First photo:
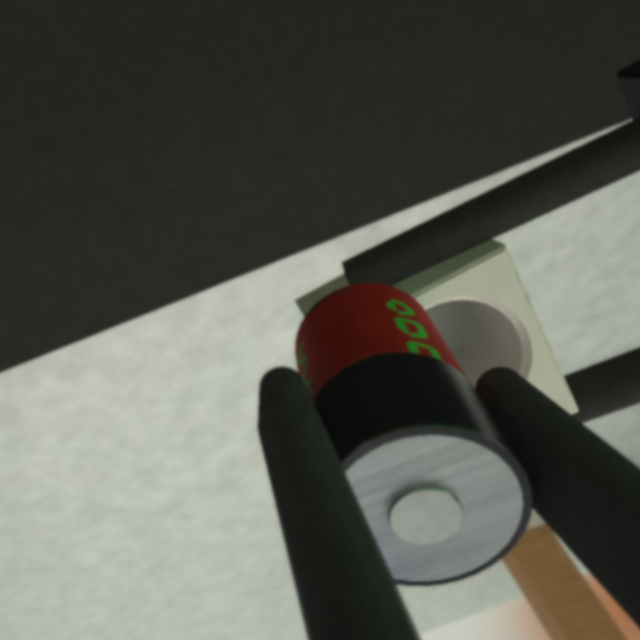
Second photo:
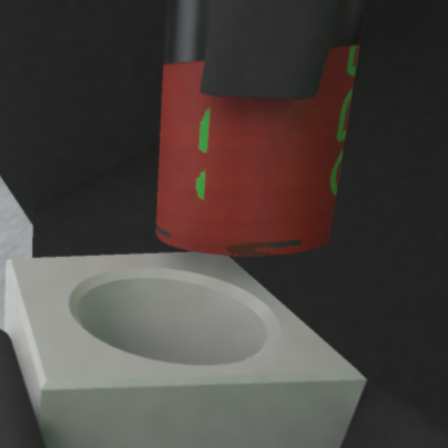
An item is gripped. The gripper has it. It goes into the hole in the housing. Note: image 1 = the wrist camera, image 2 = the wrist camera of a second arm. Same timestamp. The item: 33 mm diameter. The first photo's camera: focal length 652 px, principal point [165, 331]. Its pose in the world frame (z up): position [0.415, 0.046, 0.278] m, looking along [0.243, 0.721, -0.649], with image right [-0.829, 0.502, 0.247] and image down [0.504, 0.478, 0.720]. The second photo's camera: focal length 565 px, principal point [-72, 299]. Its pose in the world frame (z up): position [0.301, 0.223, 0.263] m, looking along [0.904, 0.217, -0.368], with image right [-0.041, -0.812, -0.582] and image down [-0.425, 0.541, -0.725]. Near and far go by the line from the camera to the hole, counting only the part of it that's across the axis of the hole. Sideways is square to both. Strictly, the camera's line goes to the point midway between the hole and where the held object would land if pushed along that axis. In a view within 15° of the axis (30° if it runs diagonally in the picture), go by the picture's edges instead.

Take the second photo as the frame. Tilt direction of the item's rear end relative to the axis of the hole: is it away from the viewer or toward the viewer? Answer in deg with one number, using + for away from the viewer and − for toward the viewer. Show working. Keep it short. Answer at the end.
Tip at [237, 235]
20 mm back along its center line: [246, 140]
If it were straight, that would be at [258, 142]
The difference has a component of 2.1 px away from the viewer
At about 1.1 px/mm, that's 2.1 / 1.1 = 1.9 mm
Its rear end leans asin(1.9 / 20) = 5° that way, so its tip points toward the viewer
Answer: 5

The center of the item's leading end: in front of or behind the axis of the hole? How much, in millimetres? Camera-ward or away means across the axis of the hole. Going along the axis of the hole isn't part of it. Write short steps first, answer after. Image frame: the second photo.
The second photo: tip at [237, 235], hole at [168, 309]
The first photo: tip at [363, 345], hole at [456, 366]
Let g be the gap along the axis, d the offset away from the second photo's camera, and s the offset to the right in the second photo
s ≈ 9.8 mm
In the second photo it looks 18.1 mm out along the axis: 0.88 g + 0.47 d - 0.02 s = 18.1
In the first photo it looks -18.2 mm out along the axis: 0.51 g - 0.61 d - 0.6 s = -18.2
Solving: g = 6.9 mm, d = 26.0 mm
Answer: behind, 26.0 mm

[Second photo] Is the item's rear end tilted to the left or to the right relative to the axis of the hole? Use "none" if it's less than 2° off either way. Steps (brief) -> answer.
Tip at [237, 235]
20 mm back along its center line: [246, 140]
If it were straight, that would be at [258, 142]
The difference has a component of 12.1 px to the left
At about 5.57 px/mm, that's 12.1 / 5.57 = 2.2 mm
Its rear end leans asin(2.2 / 20) = 6° that way, so its tip points to the right
Answer: left
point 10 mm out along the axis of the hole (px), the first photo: [473, 381]
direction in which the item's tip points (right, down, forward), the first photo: [0.11, -0.42, 0.90]
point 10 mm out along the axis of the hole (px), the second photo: [176, 262]
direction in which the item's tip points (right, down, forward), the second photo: [0.10, 0.93, 0.35]
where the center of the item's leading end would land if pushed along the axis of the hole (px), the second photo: [230, 264]
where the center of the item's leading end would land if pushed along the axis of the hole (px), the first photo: [355, 336]

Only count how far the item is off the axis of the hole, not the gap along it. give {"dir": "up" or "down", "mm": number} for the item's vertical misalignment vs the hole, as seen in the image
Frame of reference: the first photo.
{"dir": "up", "mm": 8.0}

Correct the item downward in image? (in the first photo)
Yes
